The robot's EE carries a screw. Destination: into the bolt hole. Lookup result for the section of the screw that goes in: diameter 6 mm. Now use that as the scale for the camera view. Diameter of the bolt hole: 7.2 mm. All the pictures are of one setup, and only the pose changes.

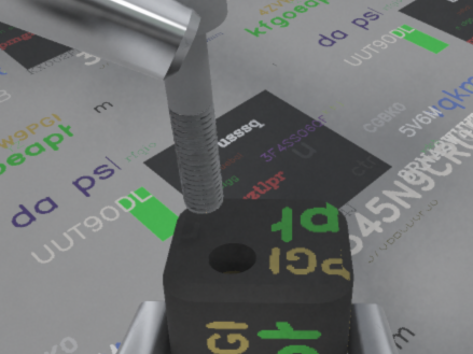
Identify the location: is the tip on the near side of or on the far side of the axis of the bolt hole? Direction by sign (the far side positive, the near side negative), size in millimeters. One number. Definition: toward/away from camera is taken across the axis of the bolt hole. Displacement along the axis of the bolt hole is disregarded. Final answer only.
+6
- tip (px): (204,200)
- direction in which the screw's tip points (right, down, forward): [0.00, 0.72, 0.69]

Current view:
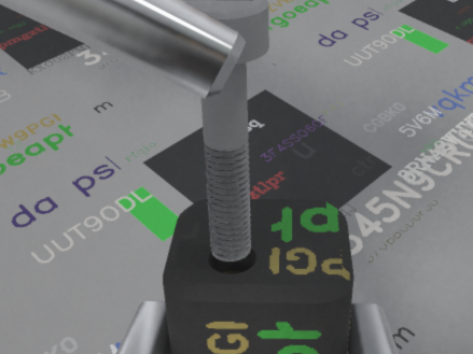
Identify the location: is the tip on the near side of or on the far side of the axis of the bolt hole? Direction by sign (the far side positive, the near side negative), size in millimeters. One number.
0
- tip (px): (231,249)
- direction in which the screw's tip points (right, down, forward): [-0.02, 0.85, 0.53]

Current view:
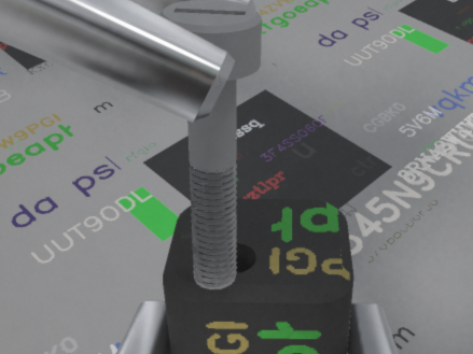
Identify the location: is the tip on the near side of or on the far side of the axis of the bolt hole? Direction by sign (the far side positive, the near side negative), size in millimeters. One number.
-6
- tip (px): (215,276)
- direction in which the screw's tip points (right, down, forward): [-0.05, 0.86, 0.50]

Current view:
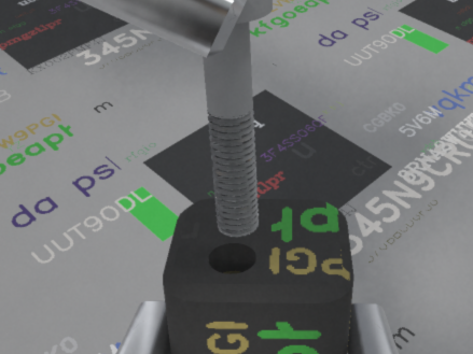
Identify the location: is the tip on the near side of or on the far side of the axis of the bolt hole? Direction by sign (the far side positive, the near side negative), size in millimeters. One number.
-1
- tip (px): (238,225)
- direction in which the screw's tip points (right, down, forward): [0.01, 0.85, 0.53]

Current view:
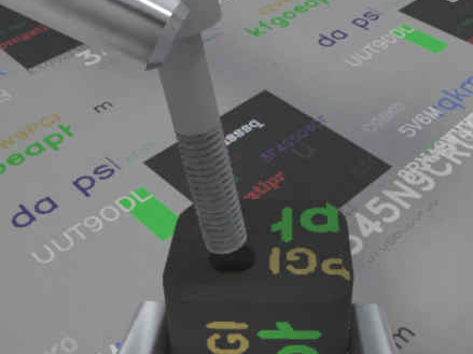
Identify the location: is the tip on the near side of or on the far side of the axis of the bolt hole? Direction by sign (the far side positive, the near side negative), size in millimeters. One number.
-3
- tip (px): (226,241)
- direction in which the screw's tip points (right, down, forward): [0.14, 0.84, 0.52]

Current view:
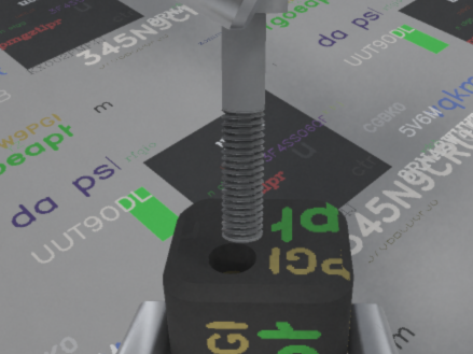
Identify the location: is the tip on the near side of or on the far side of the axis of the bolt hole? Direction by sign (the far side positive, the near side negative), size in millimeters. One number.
-1
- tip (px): (242,235)
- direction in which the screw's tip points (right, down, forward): [-0.03, 0.96, 0.28]

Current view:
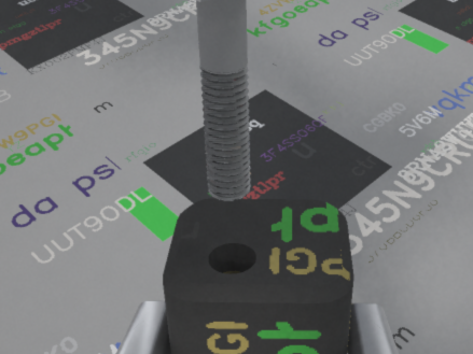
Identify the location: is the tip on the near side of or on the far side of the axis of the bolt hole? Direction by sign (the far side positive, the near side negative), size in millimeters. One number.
0
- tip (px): (229,189)
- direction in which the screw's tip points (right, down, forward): [-0.02, 0.85, 0.53]

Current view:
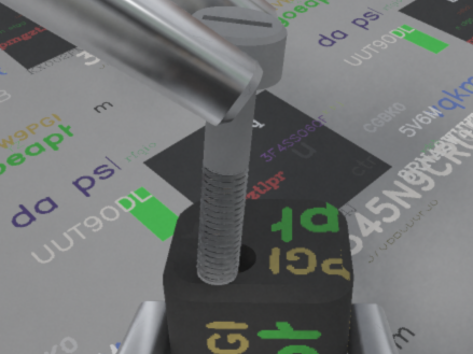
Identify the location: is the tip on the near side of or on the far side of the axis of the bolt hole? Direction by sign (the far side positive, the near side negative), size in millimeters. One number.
-3
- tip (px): (217,272)
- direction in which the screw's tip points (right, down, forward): [-0.12, 0.84, 0.53]
